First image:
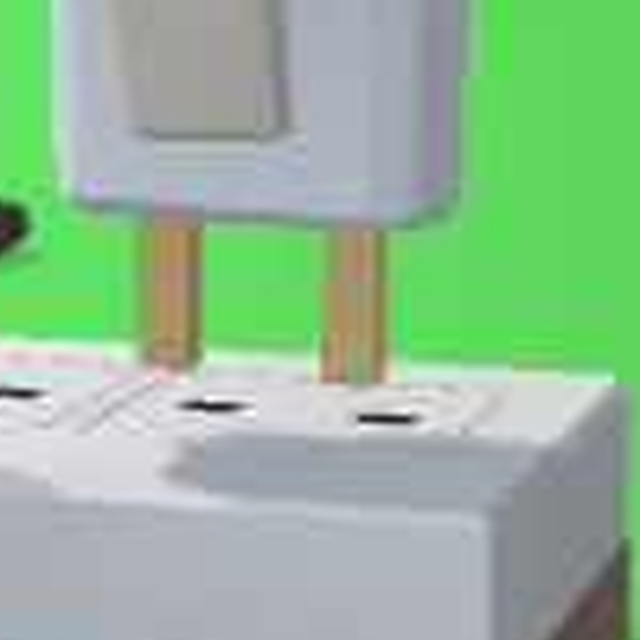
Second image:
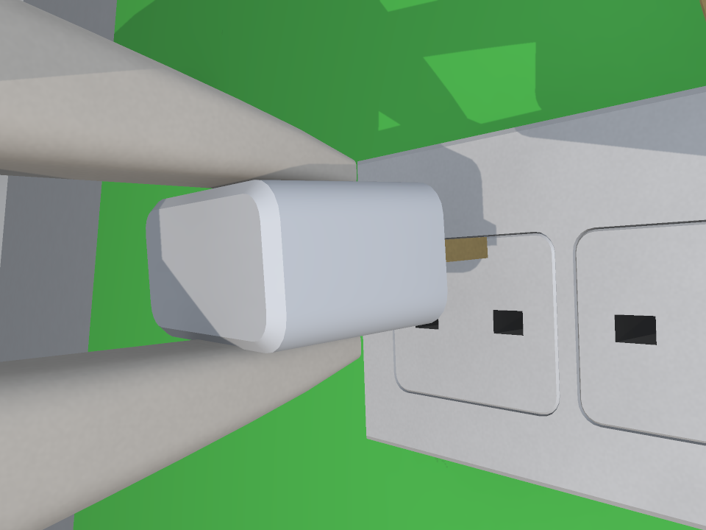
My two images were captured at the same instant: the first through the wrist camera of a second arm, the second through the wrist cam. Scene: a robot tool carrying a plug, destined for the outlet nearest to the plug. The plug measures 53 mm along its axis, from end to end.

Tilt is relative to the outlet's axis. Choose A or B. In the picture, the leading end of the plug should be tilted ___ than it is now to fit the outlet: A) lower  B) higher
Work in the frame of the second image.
A

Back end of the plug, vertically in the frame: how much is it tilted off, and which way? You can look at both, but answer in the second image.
3°, down

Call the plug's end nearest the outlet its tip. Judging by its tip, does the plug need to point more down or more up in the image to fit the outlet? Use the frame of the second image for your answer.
down

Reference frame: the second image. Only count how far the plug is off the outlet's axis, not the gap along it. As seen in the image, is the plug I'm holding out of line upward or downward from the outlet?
upward

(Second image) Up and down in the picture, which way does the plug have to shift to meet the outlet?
Down

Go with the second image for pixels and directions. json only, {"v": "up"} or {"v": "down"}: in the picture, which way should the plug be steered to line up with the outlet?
{"v": "down"}
